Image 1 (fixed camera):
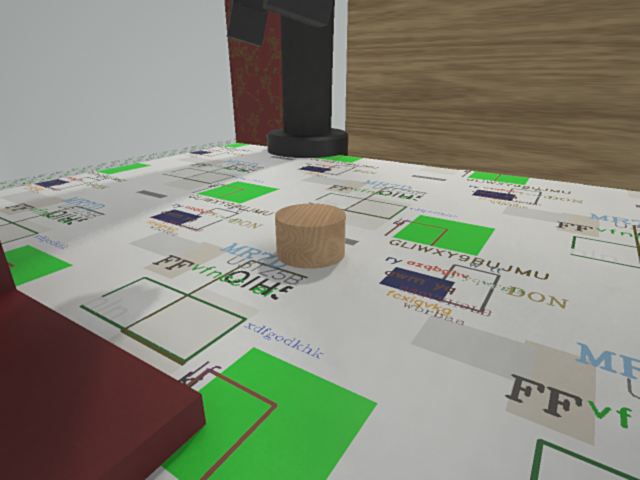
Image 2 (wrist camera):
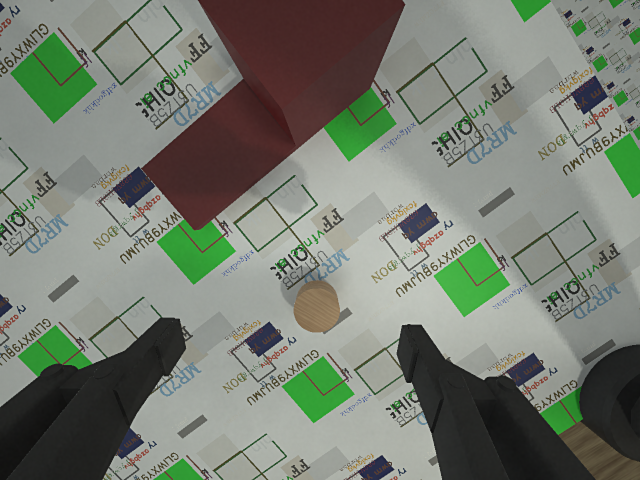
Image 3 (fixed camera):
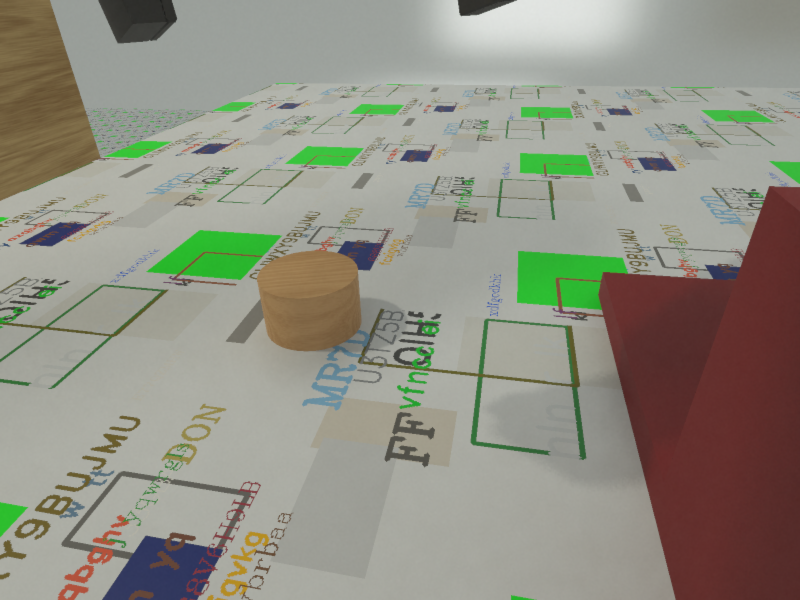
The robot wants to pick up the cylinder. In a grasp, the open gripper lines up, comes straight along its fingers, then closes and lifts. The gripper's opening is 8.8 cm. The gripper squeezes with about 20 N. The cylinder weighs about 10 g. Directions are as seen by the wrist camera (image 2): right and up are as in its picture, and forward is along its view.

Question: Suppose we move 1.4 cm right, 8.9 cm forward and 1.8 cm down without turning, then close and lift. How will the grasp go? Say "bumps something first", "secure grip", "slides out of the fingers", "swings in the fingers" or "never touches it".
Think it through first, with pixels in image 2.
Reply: Open fingertips: (265, 314) and (380, 317)
Their height above the table: 0.9 cm
Way in: clear.
The fingers overlap it by 1.3 cm from their tips.
Width at the pads: 3.2 cm
Once gripped, the pads press on it about 5° from head-on.
Weight: about 10 g
Center of mass: (316, 305)
The pads can hold that.
Answer: secure grip
